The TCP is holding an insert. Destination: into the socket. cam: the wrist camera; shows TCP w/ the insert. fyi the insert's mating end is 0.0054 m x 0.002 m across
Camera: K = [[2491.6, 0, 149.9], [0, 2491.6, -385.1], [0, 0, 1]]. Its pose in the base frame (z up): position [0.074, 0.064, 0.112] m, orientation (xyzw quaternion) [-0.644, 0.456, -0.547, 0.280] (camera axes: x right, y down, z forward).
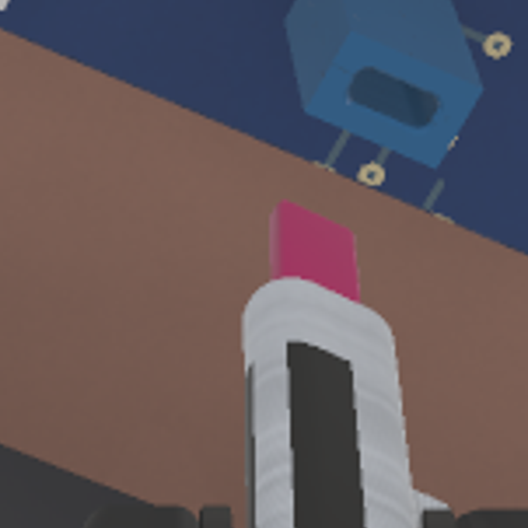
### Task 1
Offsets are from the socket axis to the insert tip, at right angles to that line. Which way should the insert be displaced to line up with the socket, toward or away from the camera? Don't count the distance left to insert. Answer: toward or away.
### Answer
toward

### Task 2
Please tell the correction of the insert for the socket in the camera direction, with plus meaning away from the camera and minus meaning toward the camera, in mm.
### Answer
-1 mm

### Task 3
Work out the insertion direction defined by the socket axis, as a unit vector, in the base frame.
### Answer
[1.00, 0.04, 0.00]

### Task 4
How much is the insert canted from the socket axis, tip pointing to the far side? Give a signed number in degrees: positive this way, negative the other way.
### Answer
3

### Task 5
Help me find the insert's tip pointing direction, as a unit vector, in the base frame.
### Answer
[1.00, -0.05, 0.00]

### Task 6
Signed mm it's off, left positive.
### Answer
7 mm

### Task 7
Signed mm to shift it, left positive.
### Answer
-7 mm

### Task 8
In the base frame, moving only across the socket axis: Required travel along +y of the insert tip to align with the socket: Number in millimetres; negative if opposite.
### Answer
-5

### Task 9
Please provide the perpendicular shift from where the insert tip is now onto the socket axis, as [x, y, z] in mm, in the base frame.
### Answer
[0.2, -5.0, 5.1]
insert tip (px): [311, 226]
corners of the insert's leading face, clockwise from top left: [279, 195], [357, 231], [342, 257], [265, 221]
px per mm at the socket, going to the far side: 13.4
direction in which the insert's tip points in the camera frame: [0.03, -0.26, 0.97]

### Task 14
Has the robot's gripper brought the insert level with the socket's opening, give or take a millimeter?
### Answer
no
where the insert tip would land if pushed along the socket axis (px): [292, 133]
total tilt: 5°
